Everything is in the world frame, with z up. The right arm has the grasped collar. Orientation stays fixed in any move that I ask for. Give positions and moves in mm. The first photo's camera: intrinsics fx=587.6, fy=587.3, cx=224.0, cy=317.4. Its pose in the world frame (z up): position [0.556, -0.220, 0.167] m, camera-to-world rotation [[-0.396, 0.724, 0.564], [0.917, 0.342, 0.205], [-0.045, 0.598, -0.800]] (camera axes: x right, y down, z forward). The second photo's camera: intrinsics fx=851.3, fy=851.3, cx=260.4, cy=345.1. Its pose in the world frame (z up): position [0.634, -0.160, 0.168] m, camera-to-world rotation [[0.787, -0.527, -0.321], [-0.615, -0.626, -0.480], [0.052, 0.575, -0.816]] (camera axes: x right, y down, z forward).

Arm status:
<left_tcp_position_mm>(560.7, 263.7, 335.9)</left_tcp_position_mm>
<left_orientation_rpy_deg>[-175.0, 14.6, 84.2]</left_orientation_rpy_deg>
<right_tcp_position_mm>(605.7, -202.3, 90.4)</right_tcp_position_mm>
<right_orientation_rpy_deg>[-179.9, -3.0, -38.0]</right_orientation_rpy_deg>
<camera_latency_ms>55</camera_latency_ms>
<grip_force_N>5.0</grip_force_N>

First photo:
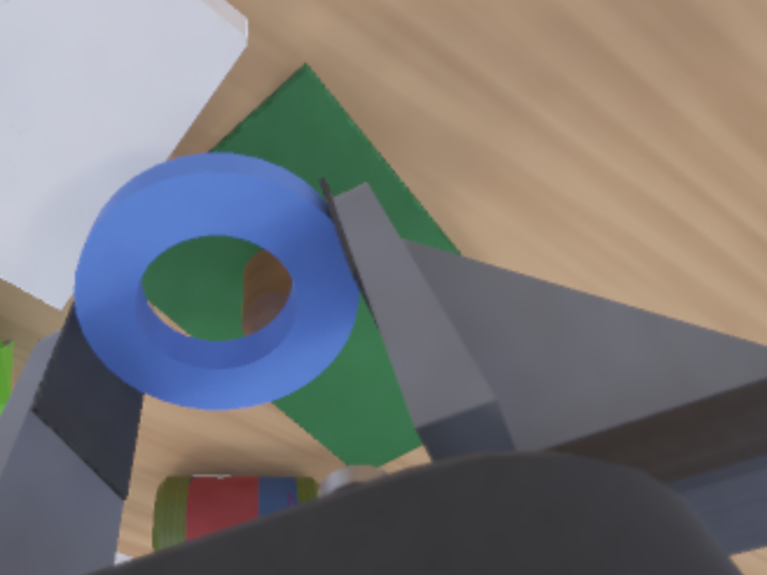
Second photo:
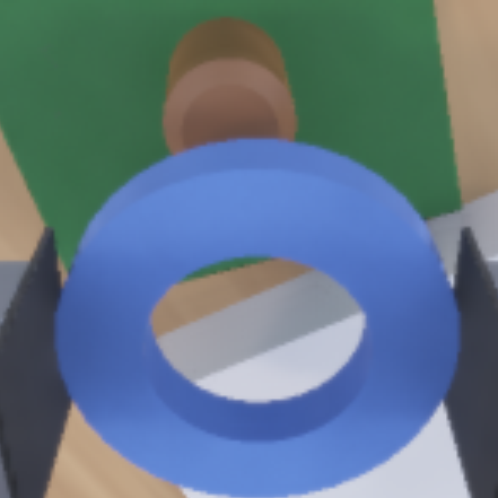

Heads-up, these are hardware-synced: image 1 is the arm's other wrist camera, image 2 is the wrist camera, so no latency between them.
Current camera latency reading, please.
55 ms

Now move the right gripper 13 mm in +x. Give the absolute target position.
(618.7, -202.3, 90.4)
